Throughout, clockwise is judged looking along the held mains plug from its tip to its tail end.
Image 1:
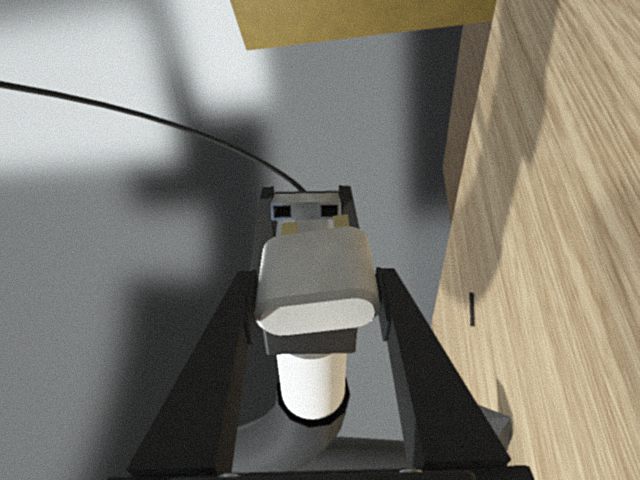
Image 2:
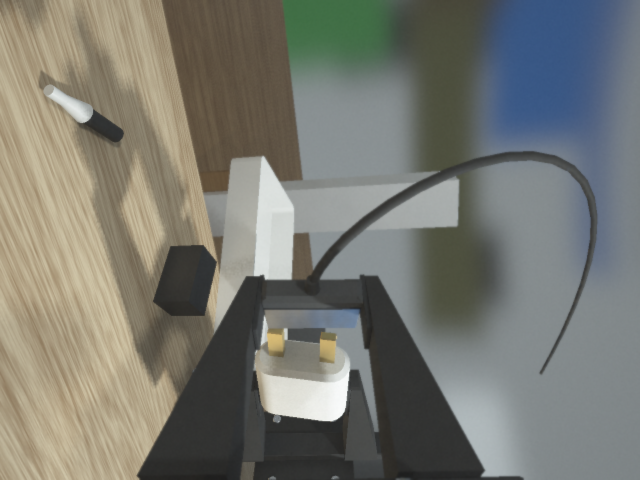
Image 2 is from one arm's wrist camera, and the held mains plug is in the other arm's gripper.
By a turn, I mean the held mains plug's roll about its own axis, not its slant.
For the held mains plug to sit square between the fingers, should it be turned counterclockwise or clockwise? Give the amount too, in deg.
Counterclockwise, 9°
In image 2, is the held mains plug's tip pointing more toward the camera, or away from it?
Toward
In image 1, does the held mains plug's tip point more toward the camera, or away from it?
Away
